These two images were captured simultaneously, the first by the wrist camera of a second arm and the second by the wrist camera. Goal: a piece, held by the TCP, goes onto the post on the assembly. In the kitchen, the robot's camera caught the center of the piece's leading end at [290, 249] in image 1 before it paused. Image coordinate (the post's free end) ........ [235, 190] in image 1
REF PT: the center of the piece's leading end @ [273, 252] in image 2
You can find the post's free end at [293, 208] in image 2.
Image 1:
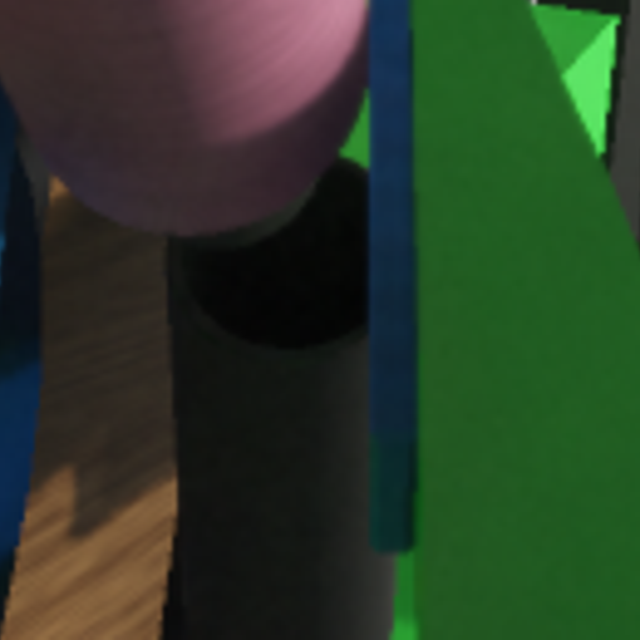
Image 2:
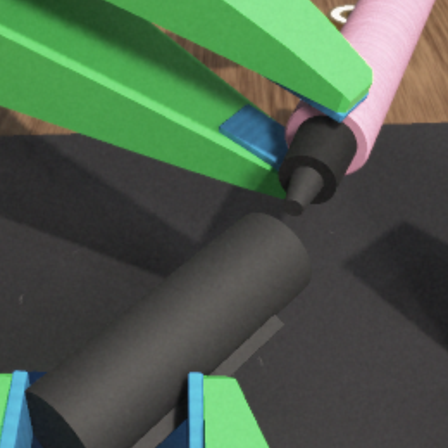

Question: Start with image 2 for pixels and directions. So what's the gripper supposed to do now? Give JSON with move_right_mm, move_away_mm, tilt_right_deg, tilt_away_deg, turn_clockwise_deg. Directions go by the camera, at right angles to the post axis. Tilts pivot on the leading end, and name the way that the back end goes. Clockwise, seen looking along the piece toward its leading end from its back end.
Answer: {"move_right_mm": -0.5, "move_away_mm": 2.5, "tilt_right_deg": 18, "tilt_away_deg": -5, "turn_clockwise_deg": 0}
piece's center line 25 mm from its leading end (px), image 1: [290, 434]
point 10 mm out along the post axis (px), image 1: [248, 233]
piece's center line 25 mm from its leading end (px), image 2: [187, 326]
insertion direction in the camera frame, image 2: [0.41, -0.61, 0.67]
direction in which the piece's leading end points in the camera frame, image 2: [0.68, -0.50, 0.54]
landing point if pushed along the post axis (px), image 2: [299, 201]
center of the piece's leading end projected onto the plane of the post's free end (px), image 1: [273, 179]

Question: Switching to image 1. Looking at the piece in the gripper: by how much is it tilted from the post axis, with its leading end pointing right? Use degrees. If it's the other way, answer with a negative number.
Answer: 9

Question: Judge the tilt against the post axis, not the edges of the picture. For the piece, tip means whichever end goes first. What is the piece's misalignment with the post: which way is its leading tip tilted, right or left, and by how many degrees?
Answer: Right, 9 degrees
